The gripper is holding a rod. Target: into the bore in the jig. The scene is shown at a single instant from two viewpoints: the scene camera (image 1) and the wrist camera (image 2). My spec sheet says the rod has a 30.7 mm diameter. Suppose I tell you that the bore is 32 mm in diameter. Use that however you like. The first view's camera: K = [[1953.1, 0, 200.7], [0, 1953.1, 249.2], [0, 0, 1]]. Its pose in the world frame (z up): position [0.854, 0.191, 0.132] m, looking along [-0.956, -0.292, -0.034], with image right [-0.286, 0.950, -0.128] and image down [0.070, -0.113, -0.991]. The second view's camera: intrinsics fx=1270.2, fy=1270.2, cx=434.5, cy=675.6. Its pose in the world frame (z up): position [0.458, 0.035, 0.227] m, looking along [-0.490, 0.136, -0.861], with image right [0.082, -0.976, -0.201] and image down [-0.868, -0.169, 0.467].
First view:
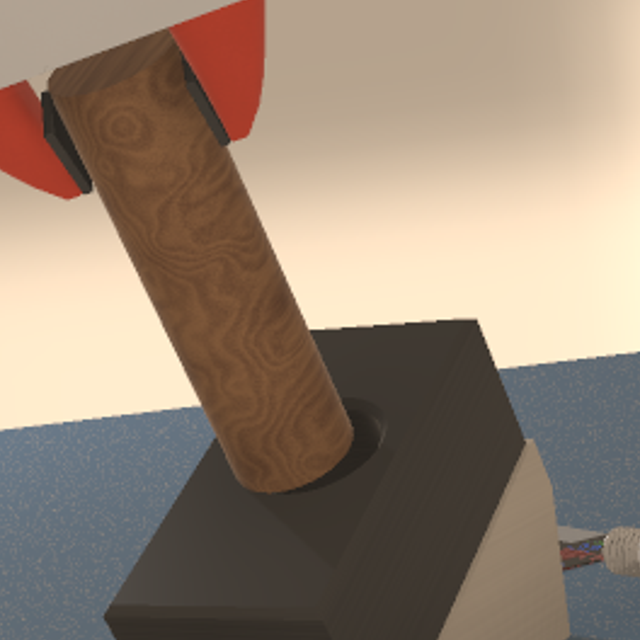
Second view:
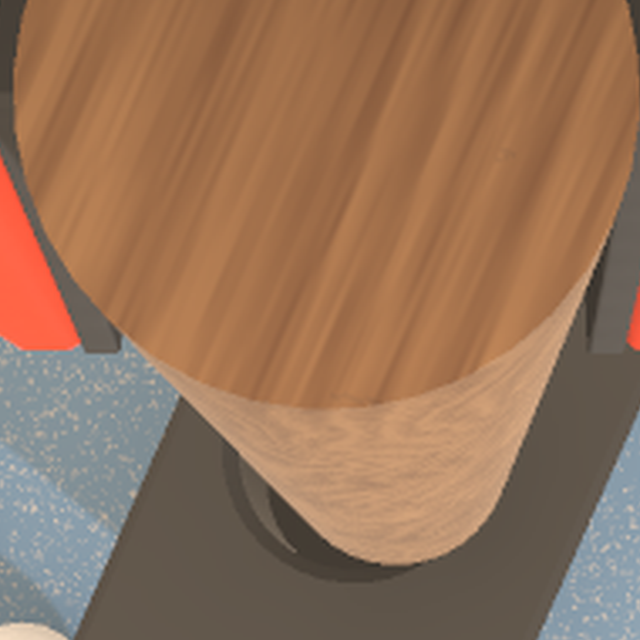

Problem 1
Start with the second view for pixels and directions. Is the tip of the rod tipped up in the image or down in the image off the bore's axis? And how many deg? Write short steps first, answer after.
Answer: Tip at [396, 451]
50 mm back along its center line: [380, 370]
If it were straight, that would be at [380, 370]
The difference has a component of 0.0 px up in the image
At about 10.38 px/mm, that's 0.0 / 10.38 = 0.0 mm
Its tail end leans asin(0.0 / 50) = 0° that way
=> 0°
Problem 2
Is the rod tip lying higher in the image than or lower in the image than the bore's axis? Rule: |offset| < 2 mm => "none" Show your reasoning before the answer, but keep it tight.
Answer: Tip at [396, 451], bore at [354, 451]
Gap along the axis ≈ 0.2 mm
Pushed straight in, it lands at [396, 452]
Its miss has a component of 0.9 px down in the image
Scale that way ≈ 7.36 px/mm
Offset = 0.9 / 7.36 = 0.1 mm
=> none
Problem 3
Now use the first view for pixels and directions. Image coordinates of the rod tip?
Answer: [293, 450]
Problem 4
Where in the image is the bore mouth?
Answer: [316, 444]
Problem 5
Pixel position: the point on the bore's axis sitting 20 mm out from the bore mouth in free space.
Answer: [286, 379]
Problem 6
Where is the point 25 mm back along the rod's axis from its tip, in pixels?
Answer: [256, 369]
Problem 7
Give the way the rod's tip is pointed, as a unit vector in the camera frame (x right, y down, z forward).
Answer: [0.38, 0.81, 0.44]
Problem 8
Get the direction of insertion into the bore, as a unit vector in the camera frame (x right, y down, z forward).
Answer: [0.38, 0.81, 0.44]
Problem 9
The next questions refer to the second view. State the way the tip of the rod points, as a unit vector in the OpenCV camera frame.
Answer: [0.00, -0.02, 1.00]
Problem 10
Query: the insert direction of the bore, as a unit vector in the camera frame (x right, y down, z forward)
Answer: [0.00, -0.02, 1.00]
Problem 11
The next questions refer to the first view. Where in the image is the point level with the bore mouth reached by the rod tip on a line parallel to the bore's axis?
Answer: [294, 451]
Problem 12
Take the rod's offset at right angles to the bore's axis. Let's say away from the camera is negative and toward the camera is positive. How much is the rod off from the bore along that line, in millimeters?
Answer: -1.4 mm
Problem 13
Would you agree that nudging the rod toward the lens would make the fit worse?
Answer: No
